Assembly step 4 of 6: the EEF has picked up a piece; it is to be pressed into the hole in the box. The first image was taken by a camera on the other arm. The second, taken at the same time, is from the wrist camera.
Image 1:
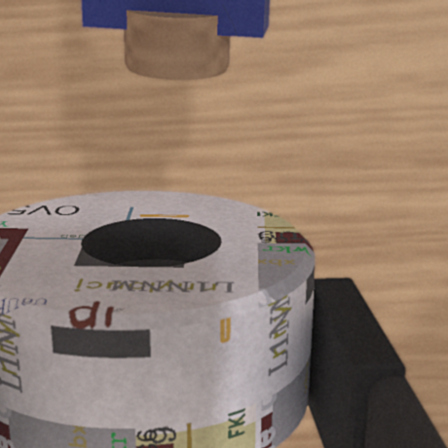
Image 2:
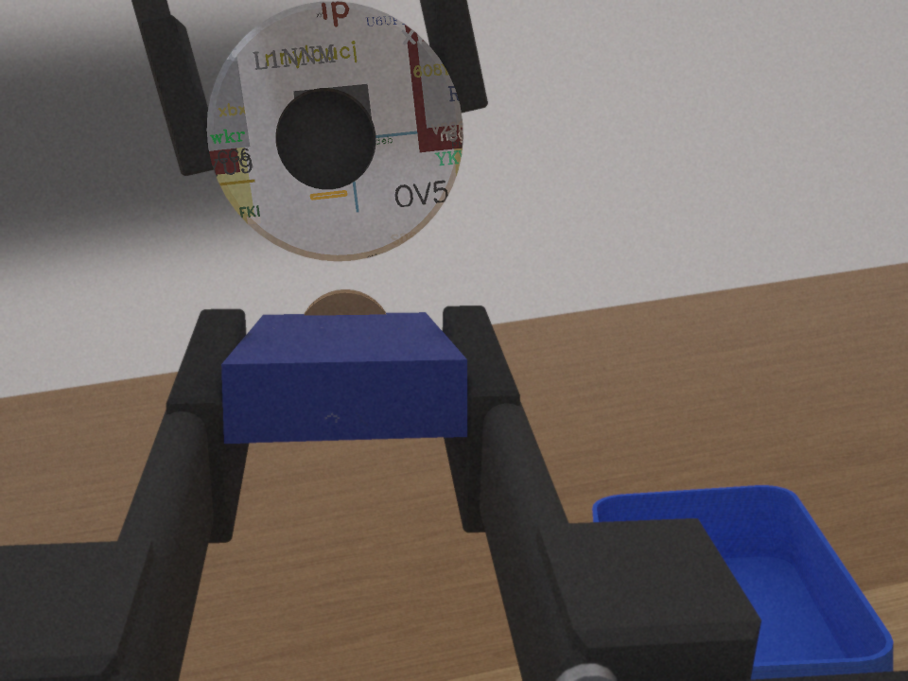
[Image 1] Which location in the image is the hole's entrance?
(151, 241)

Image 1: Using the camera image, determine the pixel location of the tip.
(177, 67)

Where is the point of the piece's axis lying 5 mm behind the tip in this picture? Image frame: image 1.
(177, 36)

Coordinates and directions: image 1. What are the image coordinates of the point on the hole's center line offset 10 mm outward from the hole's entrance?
(149, 171)

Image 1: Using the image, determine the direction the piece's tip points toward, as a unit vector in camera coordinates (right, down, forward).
[-0.04, 0.87, 0.49]

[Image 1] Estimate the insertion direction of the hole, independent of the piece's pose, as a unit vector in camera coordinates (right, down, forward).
[-0.01, 0.89, 0.45]

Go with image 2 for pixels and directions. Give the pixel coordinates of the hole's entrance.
(326, 139)

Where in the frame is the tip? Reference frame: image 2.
(345, 335)

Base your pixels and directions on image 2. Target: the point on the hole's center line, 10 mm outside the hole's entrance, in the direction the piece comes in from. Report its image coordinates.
(326, 137)

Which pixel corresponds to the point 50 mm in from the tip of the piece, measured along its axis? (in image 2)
(346, 380)

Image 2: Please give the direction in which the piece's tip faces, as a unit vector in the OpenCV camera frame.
[-0.11, -0.13, 0.99]

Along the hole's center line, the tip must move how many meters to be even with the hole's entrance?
0.0168 m

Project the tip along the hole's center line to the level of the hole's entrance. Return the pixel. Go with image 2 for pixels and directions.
(343, 322)

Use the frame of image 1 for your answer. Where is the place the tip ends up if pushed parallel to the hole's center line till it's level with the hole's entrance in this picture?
(178, 167)

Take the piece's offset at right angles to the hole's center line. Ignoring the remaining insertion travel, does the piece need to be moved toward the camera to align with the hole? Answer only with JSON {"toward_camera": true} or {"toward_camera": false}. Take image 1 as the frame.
{"toward_camera": true}

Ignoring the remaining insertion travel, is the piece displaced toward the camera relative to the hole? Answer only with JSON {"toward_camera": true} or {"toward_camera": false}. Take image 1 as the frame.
{"toward_camera": false}

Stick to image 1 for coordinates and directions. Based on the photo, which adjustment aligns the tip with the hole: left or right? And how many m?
left, 0.0044 m

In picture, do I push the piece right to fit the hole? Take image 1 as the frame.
No

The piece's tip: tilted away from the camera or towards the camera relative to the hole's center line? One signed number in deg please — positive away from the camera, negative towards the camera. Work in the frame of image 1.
+3

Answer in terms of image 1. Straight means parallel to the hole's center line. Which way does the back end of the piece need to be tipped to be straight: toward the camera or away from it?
The back end needs to be tipped away from the camera.

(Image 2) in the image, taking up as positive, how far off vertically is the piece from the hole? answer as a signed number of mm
-36.4 mm

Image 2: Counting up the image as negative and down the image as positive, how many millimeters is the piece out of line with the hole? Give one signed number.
+36.4 mm
